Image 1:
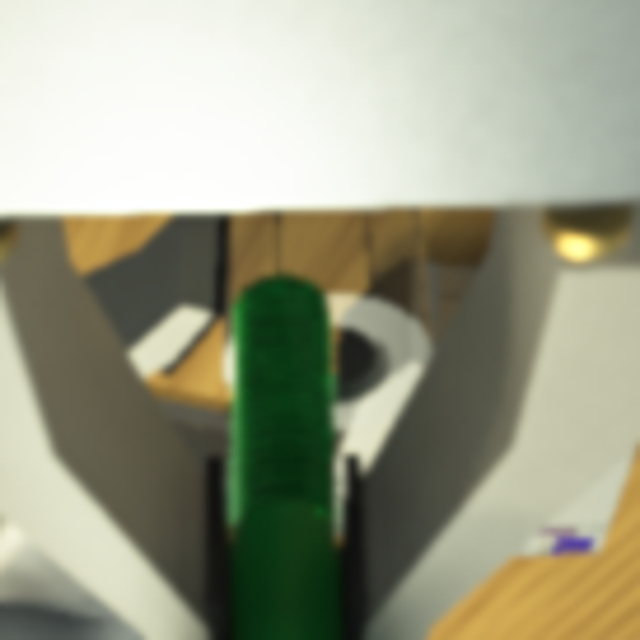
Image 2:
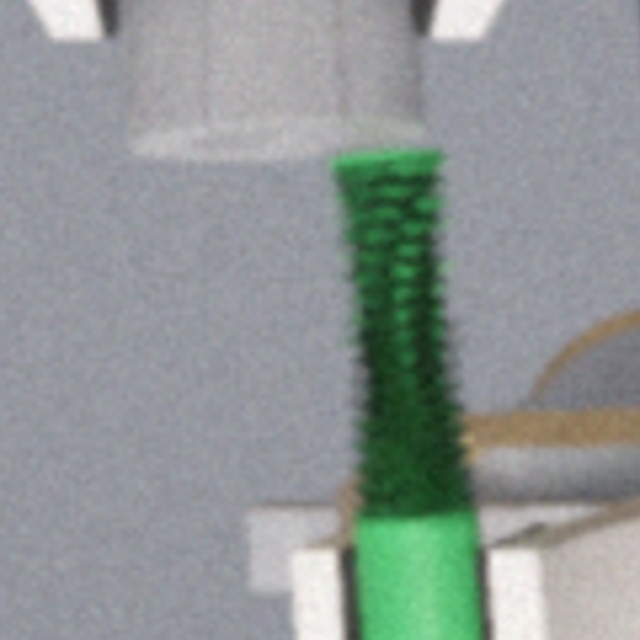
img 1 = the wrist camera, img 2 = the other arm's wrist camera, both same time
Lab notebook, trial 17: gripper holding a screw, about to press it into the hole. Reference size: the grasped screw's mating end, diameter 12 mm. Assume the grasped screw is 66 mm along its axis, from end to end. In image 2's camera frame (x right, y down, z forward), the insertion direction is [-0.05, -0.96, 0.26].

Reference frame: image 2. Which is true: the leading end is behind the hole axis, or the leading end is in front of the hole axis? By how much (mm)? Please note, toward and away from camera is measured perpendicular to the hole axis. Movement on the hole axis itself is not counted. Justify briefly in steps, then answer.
Image 2: leading end at (386, 155), hole at (277, 140)
Image 1: leading end at (282, 306), hole at (328, 367)
Let g be the gap along the axis, d the offset away from image 2's camera, and s the offset to the right in image 2
s ≈ 10.2 mm
In image 2 it looks 2.0 mm out along the axis: 0.99 g + 0.13 d = 2.0
In image 1 it looks -7.5 mm out along the axis: 0.77 g - 0.58 d - 0.26 s = -7.5
Solving: g = 0.8 mm, d = 9.4 mm
Final answer: 9.4 mm behind
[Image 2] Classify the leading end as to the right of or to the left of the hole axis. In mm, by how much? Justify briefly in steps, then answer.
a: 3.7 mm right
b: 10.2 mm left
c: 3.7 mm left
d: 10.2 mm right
Leading end at (386, 155), hole at (277, 140)
Gap along the axis ≈ 0.8 mm
Pushed straight in, it lands at (385, 147)
Its miss has a component of 107.4 px to the right
Scale that way ≈ 10.53 px/mm
Offset = 107.4 / 10.53 = 10.2 mm
Final answer: d
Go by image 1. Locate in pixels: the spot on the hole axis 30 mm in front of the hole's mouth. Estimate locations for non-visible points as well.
(336, 564)
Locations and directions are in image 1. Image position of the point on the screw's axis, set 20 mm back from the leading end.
(283, 436)
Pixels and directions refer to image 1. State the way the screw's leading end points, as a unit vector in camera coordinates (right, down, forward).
[-0.01, -0.86, 0.51]
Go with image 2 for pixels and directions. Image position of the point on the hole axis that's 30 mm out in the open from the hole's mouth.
(296, 484)
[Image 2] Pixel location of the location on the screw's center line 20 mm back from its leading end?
(404, 367)
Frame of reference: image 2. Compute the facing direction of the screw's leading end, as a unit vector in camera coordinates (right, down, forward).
[-0.07, -0.97, 0.23]
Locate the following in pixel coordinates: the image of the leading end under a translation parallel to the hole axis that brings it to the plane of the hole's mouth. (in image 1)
(281, 301)
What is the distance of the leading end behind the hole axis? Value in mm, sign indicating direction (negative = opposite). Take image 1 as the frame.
-12.7
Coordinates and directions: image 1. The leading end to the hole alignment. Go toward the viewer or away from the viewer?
away
